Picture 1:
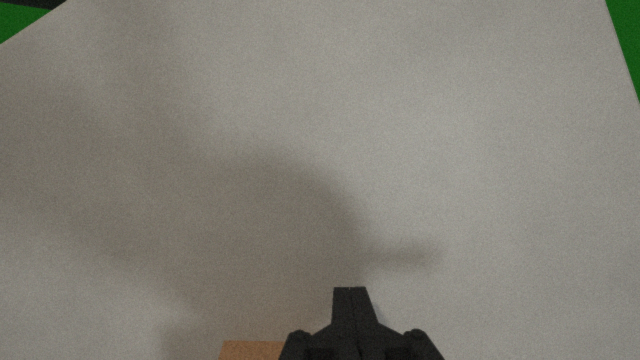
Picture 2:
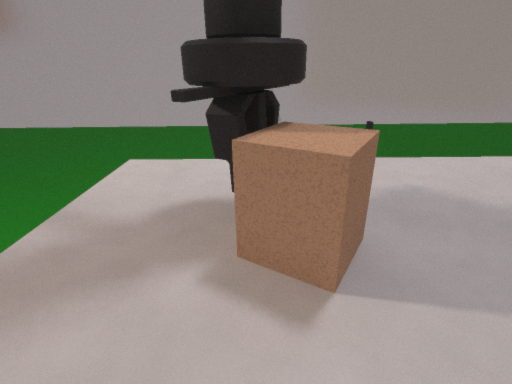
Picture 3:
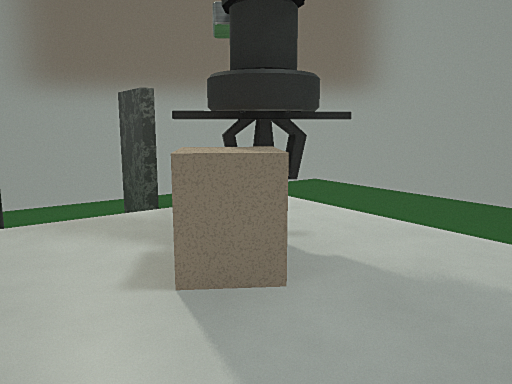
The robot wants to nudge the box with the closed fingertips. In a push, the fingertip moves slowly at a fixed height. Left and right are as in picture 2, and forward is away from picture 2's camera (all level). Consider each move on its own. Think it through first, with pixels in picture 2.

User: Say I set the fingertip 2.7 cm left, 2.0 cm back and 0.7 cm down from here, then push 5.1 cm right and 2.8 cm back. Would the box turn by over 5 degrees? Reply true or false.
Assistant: Center of mass: [306, 195]
Path: [212, 211] to [283, 229]
The line of the push goes through the center of mass.
That leaves almost no lever to turn it.
Answer: false

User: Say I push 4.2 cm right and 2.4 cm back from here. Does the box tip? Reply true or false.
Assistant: Center of mass: [306, 195]
Path: [247, 191] to [303, 203]
The push is 1.7 cm up, and the edge of the base is 3.7 cm past the center of mass.
Tipping takes table friction over about 2.2, and most tables have less.
Answer: false

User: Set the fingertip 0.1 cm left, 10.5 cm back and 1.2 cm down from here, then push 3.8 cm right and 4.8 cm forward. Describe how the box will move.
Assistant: Center of mass: [306, 195]
Path: [241, 296] to [302, 242]
The line of the push goes through the center of mass.
That leaves almost no lever to turn it.
Answer: It slides along with almost no turn.
